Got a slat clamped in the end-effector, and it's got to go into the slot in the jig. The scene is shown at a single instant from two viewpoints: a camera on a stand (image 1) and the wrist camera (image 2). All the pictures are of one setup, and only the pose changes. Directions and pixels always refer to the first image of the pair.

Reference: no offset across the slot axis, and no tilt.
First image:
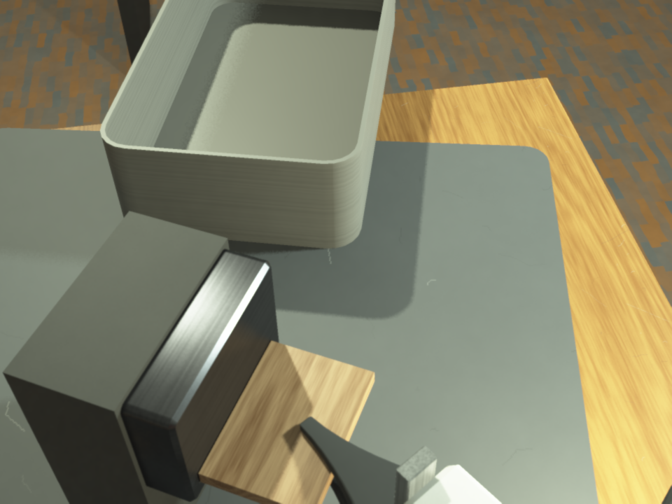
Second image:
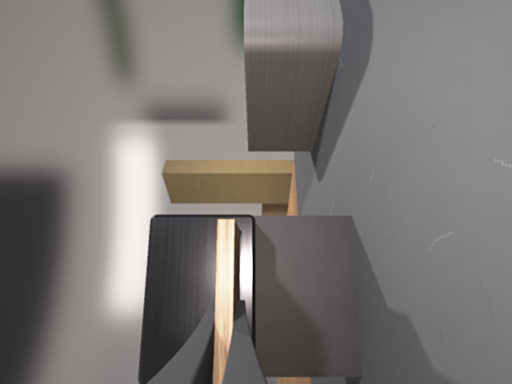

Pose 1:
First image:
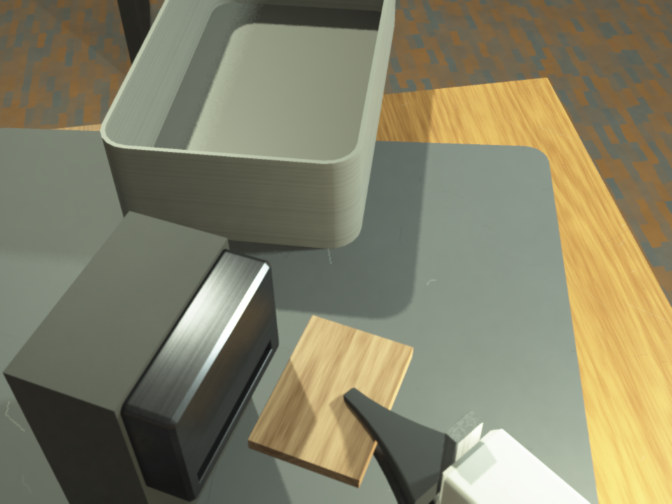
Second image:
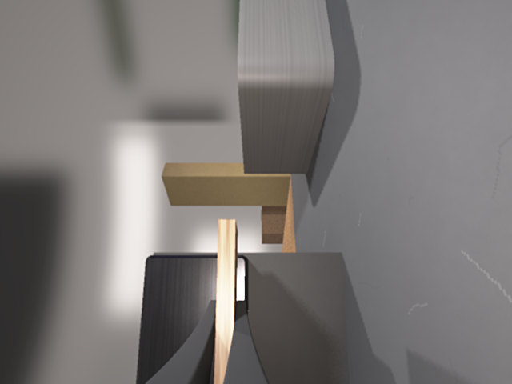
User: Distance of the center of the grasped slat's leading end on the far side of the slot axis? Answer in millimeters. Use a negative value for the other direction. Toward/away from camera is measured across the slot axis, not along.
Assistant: 12.9
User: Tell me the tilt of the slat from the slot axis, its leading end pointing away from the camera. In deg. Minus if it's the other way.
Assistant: -2
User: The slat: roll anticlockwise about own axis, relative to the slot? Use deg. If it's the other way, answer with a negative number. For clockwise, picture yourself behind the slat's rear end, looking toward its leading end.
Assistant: 0
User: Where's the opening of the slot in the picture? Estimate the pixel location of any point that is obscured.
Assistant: (237, 407)

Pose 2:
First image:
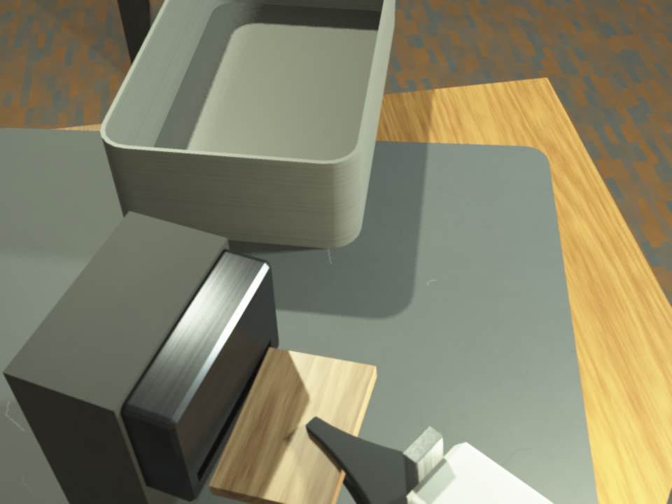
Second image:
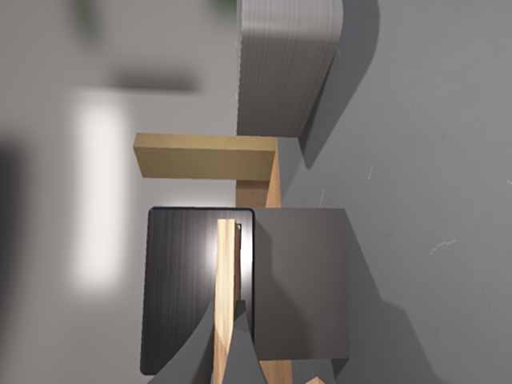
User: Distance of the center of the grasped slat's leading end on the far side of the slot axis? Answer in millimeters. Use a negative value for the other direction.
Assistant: -1.7
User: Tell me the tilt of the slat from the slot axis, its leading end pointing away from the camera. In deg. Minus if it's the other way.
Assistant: 2
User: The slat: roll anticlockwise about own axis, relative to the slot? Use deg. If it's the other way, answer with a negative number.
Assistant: 0
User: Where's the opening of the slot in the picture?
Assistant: (237, 407)

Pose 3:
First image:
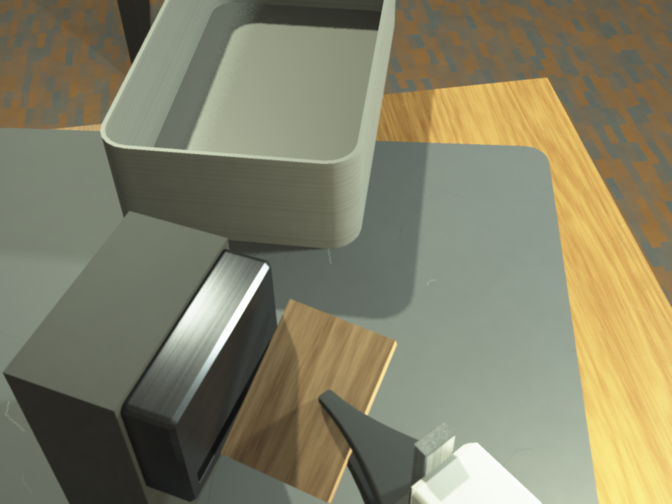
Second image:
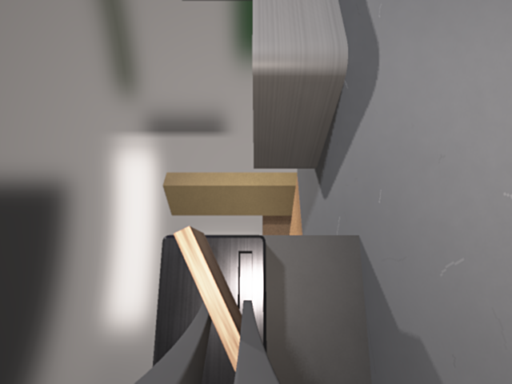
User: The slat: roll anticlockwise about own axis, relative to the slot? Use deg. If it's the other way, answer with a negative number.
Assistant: 26
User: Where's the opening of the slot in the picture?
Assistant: (237, 407)
